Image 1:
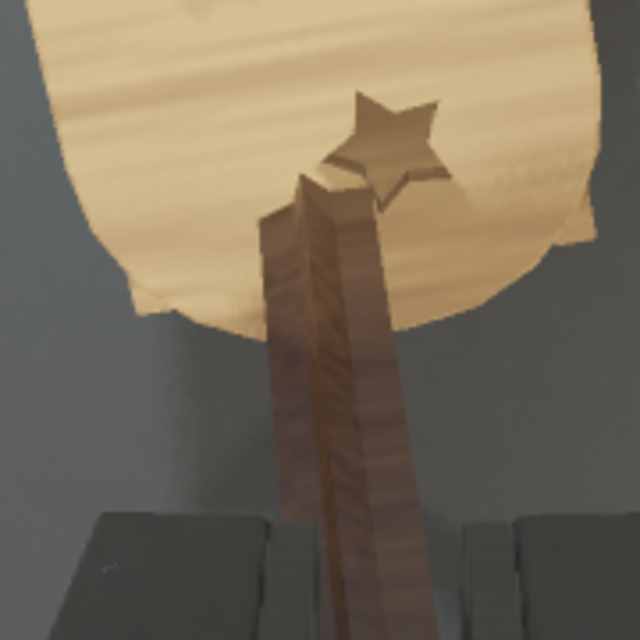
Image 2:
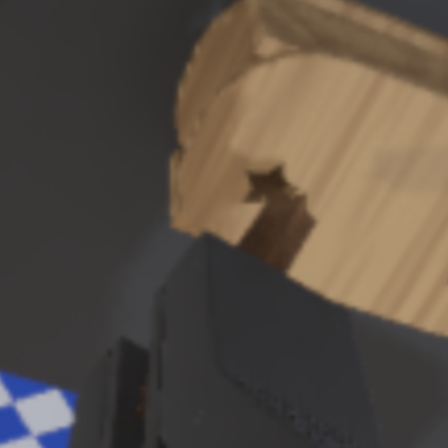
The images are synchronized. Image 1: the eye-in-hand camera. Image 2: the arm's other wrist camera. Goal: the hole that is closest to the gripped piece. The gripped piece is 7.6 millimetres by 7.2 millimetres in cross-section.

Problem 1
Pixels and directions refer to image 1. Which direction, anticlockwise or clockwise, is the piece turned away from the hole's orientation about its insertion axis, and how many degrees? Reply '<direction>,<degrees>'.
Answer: clockwise,11
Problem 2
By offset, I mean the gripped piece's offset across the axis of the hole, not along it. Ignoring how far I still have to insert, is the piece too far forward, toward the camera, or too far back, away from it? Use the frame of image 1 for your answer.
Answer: It's too far back.
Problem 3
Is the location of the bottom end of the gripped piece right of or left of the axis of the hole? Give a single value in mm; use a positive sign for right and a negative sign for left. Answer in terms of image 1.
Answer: -4
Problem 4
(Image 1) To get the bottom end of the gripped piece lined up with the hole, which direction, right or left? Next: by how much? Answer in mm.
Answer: 4 mm right
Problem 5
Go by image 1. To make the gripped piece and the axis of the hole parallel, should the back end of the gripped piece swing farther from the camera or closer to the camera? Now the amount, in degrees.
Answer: 20° closer
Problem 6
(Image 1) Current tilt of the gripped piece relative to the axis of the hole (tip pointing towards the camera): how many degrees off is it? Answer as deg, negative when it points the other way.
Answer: 20
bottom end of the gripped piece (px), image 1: [320, 216]
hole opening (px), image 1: [389, 149]
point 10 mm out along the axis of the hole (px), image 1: [388, 197]
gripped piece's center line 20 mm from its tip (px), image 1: [347, 450]
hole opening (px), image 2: [269, 188]
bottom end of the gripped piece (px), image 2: [291, 210]
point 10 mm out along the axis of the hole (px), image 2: [274, 225]
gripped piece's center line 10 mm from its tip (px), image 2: [271, 242]
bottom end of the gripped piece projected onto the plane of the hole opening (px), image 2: [283, 165]
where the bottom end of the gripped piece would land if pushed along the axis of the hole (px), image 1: [327, 156]
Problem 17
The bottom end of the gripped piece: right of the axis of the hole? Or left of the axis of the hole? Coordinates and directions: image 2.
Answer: right
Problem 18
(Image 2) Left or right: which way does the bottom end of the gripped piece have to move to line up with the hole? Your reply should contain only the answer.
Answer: left
